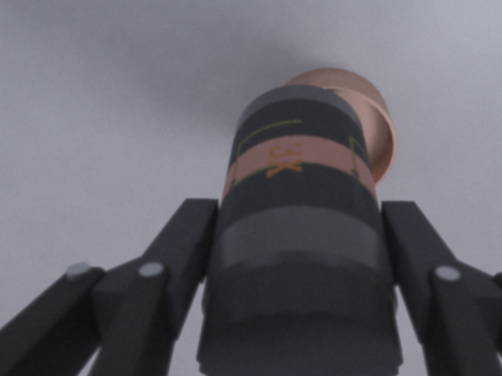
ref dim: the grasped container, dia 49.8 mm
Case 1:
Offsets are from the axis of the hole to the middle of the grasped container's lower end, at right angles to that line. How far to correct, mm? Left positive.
-11.9 mm
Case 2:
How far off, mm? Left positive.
11.9 mm
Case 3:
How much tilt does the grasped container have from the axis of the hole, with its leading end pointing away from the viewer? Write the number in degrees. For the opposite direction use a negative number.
-5.6
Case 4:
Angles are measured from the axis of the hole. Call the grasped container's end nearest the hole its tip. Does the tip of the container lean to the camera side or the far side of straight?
It leans to the camera side, by 5.6°.
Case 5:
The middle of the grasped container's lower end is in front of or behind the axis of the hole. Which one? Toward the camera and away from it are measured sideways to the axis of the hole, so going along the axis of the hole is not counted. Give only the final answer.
in front
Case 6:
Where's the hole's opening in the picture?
(328, 152)
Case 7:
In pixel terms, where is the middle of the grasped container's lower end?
(299, 140)
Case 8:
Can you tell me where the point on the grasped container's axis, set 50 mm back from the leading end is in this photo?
(299, 236)
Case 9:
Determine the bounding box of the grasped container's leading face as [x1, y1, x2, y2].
[240, 87, 357, 184]
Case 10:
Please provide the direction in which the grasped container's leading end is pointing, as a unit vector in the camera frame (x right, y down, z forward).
[0.00, -0.67, 0.74]
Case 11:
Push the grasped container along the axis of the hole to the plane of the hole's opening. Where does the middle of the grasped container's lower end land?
(299, 126)
